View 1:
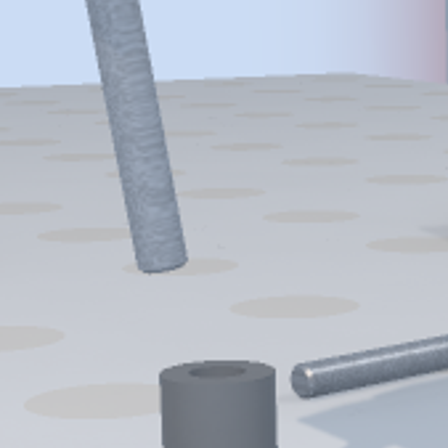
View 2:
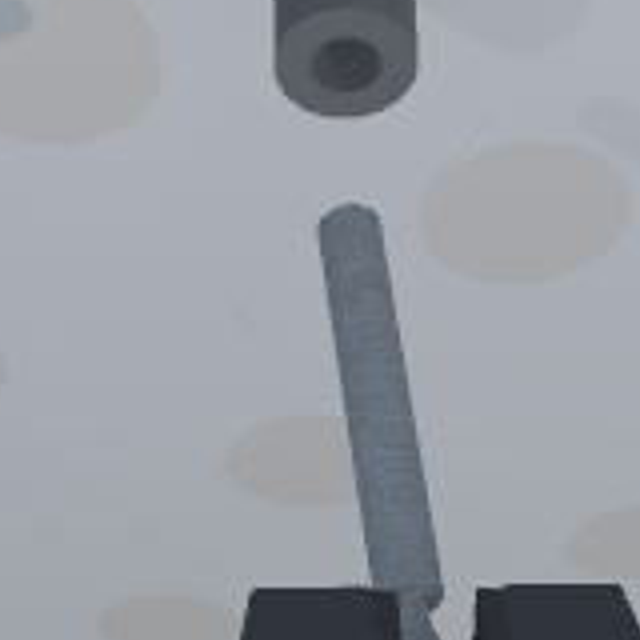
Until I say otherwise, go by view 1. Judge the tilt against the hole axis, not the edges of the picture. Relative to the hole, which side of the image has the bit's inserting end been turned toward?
Right

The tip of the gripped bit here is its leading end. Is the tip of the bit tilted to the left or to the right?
The tip is tilted to the right.

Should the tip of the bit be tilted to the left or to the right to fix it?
The tip should be tilted to the left.

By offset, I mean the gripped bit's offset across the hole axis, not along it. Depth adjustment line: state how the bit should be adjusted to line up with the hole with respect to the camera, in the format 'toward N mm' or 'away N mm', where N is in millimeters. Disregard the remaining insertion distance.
toward 4.6 mm

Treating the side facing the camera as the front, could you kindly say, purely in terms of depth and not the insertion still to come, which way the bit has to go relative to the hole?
Toward the front

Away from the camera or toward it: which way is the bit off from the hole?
away

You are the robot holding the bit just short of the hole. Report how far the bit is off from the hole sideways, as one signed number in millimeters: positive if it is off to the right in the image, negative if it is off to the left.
-4.9 mm
